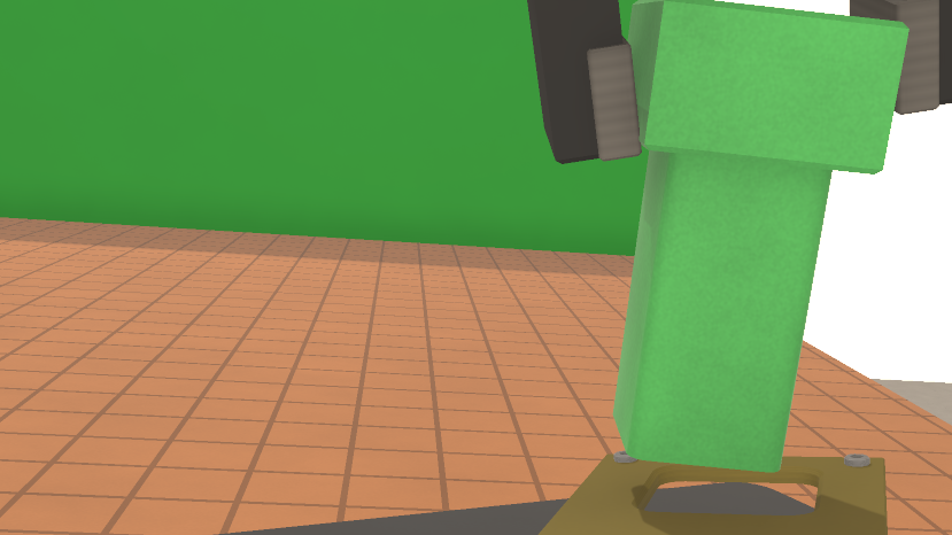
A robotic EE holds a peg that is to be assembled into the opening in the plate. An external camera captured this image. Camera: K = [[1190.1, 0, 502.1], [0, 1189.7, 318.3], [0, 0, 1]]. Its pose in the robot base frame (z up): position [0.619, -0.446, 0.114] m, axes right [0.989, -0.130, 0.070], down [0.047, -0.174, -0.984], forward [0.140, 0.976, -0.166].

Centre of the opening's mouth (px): [730, 487]
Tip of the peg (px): [692, 439]
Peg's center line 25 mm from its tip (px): [711, 315]
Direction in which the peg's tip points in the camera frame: [-0.11, 0.97, 0.24]
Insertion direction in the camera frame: [0.06, 0.99, 0.13]
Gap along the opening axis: 9.8 mm
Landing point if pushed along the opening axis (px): [694, 488]
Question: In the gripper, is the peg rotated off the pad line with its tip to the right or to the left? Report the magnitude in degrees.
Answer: Left, 15°
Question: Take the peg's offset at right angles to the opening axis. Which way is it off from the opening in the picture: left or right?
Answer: Left
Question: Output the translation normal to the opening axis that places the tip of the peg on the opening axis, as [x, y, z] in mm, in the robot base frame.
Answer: [6.7, -1.6, 0.9]
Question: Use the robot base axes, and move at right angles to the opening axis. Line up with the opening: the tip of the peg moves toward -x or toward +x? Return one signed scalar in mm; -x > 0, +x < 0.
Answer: -6.7
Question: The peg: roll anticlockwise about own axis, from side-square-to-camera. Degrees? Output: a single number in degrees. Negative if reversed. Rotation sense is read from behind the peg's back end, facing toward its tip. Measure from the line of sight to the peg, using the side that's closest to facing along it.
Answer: 13
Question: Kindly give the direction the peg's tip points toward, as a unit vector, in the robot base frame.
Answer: [-0.03, 0.08, -1.00]
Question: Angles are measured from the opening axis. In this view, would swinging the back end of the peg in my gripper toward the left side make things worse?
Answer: No
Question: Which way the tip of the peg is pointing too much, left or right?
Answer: It points too much to the left.
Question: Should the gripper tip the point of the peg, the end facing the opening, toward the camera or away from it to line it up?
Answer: Toward the camera
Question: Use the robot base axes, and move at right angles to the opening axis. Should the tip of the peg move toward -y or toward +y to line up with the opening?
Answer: -y
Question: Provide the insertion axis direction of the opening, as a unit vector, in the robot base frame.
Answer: [0.12, -0.06, -0.99]
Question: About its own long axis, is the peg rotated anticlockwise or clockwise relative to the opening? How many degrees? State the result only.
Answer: Anticlockwise, 19°
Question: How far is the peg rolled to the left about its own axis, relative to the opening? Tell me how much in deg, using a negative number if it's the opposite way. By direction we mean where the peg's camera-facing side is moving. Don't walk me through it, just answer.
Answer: -19
